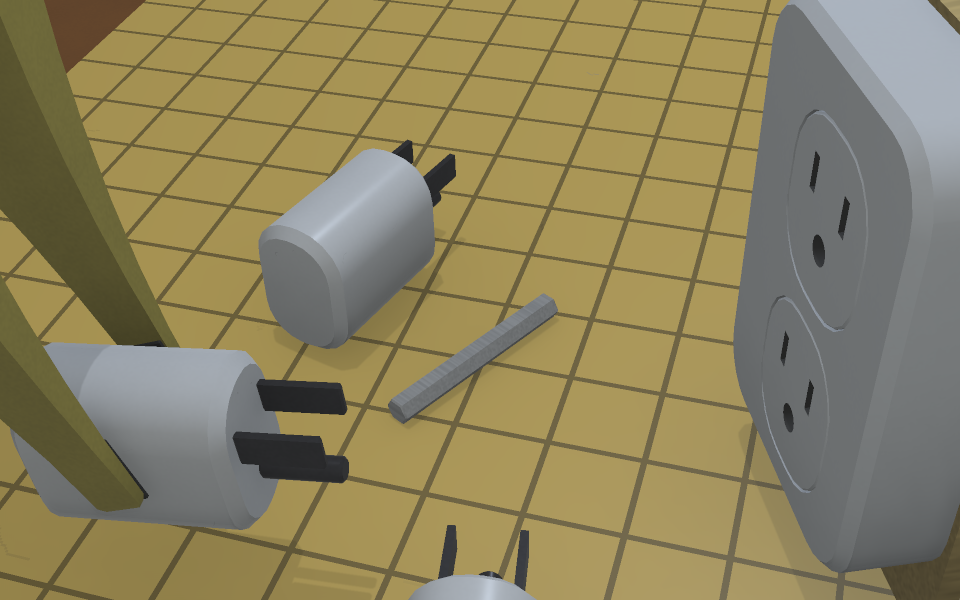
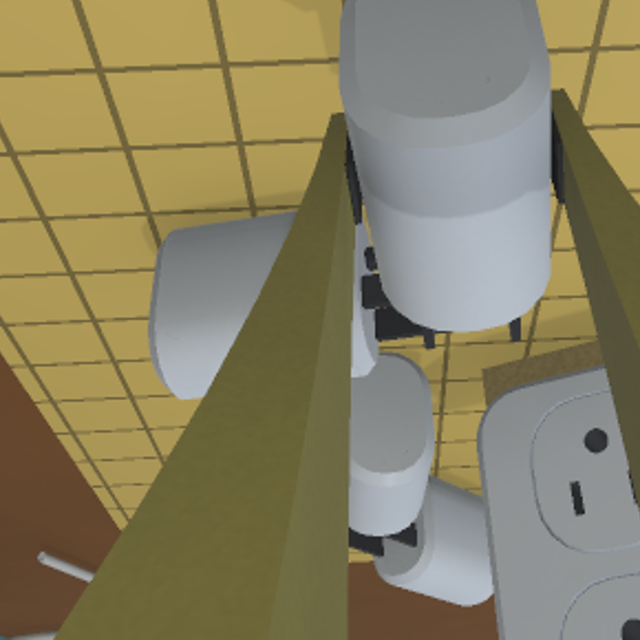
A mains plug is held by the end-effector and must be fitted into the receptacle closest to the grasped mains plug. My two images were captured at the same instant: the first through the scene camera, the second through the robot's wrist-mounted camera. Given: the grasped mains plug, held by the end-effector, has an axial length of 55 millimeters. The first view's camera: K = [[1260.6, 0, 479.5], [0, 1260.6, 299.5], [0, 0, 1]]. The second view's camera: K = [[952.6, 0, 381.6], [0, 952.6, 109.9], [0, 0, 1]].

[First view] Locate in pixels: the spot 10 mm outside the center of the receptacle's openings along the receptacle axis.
[737, 400]
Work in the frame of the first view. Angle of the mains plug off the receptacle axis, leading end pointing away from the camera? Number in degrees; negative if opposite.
-16
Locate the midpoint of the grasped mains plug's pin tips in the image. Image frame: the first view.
[339, 446]
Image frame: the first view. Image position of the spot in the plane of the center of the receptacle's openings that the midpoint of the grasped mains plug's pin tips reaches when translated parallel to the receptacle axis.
[790, 391]
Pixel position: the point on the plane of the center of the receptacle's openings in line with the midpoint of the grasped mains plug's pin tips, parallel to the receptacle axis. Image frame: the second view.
[606, 464]
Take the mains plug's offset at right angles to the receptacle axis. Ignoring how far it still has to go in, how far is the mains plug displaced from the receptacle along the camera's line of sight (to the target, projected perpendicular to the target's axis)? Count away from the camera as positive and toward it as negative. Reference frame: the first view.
+1.1 mm
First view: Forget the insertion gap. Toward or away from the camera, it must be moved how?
Toward the camera
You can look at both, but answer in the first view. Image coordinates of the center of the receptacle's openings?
[792, 394]
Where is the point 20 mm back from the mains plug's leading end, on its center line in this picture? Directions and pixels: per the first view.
[230, 440]
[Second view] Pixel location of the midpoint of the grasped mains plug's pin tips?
[468, 299]
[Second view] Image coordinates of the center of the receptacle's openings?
[601, 467]
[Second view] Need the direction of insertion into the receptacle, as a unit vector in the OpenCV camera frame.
[0.43, 0.58, 0.69]
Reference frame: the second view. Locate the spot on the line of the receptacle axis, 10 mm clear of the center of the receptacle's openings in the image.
[588, 452]
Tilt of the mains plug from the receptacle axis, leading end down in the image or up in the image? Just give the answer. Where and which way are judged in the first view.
Down
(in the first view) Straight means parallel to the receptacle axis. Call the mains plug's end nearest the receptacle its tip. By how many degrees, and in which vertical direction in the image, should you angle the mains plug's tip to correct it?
10° up
